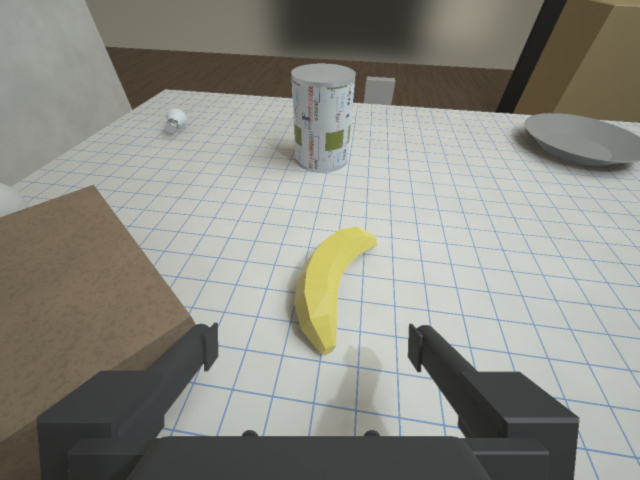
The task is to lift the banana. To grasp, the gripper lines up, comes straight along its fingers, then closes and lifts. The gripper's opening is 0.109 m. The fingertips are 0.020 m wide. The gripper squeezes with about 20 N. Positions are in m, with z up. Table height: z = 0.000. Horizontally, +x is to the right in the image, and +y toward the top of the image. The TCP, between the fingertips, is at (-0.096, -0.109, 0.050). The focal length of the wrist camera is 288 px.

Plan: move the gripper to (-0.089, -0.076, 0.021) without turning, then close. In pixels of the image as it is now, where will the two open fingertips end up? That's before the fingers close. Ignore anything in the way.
(247, 314) and (397, 315)

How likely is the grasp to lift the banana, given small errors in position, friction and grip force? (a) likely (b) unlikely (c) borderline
c
